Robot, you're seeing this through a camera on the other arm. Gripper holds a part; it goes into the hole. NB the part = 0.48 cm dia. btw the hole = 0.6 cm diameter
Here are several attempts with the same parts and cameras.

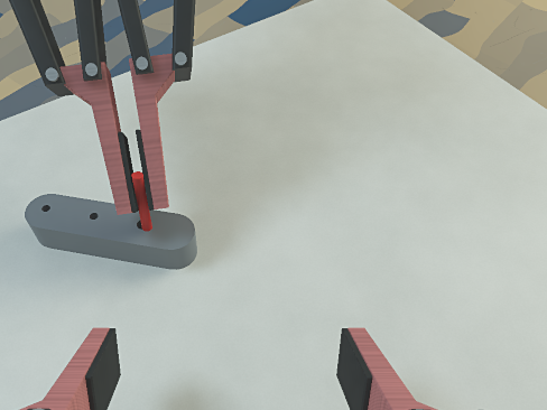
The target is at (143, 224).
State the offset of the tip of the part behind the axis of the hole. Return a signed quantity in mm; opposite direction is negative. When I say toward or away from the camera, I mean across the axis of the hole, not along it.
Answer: -3
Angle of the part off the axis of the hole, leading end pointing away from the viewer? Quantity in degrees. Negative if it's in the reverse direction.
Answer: -5
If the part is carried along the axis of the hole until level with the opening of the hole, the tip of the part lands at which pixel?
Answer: (147, 228)
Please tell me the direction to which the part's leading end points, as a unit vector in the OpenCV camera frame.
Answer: [0.00, 0.57, 0.82]

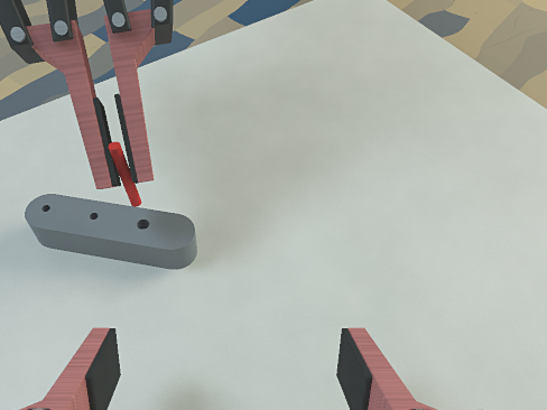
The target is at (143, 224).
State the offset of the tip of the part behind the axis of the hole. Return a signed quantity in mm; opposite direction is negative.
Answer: -2
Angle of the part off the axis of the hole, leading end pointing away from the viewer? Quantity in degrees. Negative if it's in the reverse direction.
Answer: -5
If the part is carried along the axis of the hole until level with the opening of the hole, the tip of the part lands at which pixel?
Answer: (143, 228)
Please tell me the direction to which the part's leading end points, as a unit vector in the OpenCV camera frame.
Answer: [0.13, 0.52, 0.84]

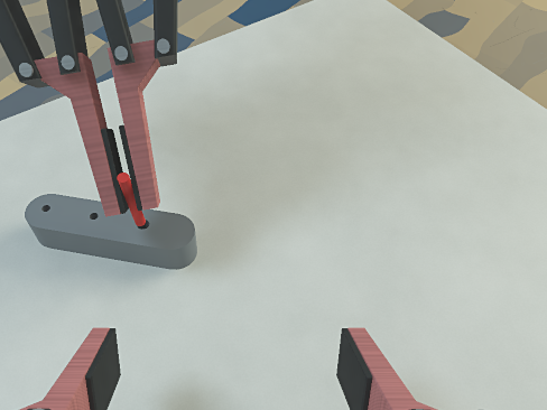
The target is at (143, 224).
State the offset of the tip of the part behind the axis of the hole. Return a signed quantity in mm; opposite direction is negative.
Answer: -6
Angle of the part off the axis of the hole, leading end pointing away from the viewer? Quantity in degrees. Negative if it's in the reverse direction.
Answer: +5
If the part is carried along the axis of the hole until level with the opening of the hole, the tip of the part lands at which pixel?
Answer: (143, 234)
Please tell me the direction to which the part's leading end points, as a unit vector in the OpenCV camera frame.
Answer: [0.06, 0.39, 0.92]

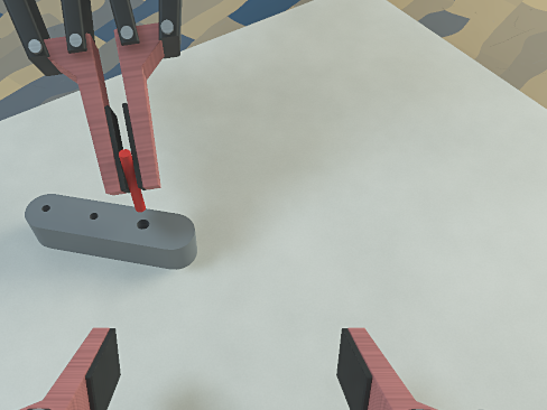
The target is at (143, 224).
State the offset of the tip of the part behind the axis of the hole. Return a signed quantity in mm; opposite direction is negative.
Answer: -1
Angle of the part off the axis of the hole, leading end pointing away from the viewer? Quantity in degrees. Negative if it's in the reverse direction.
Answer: -4
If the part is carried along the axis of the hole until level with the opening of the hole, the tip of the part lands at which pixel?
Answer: (145, 225)
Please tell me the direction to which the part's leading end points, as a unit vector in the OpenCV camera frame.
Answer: [0.06, 0.53, 0.85]

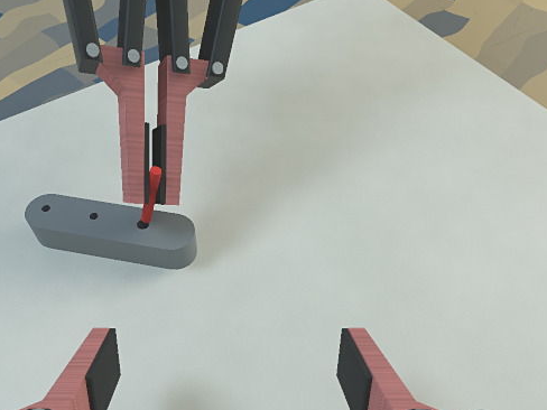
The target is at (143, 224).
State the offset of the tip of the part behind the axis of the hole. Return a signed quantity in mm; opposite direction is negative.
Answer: +1
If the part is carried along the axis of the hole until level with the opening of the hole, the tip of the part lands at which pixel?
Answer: (146, 221)
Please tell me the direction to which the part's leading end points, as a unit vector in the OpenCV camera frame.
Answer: [-0.27, 0.50, 0.82]

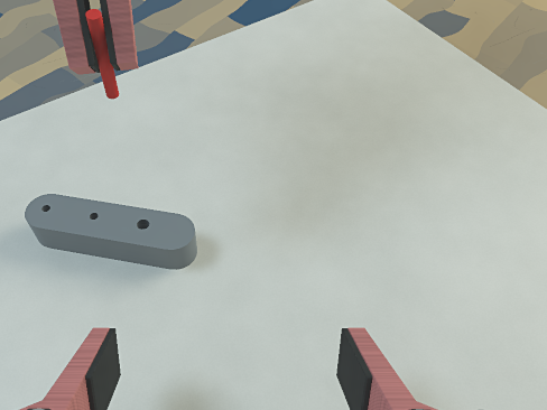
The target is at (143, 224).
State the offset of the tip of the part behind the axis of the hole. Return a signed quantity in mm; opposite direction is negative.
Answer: +11
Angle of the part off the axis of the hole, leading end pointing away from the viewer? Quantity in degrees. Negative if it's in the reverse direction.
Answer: +7
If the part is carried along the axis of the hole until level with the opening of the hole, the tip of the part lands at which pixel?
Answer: (141, 207)
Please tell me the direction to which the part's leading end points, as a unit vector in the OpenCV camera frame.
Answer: [-0.02, 0.38, 0.93]

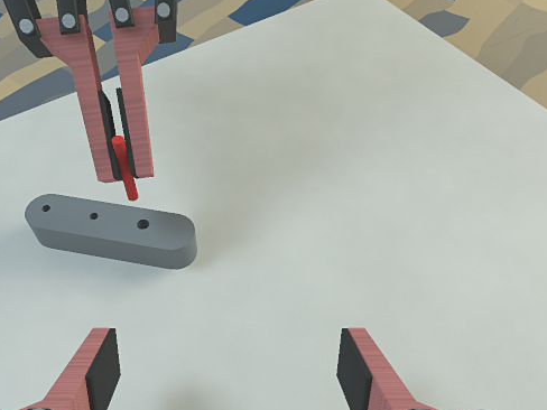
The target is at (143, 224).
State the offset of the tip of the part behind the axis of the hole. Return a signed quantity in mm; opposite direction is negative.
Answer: +1
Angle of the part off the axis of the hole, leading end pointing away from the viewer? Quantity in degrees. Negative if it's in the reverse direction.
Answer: -2
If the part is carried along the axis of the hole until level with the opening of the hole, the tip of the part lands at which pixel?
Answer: (140, 223)
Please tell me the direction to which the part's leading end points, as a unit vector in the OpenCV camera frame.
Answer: [0.03, 0.51, 0.86]
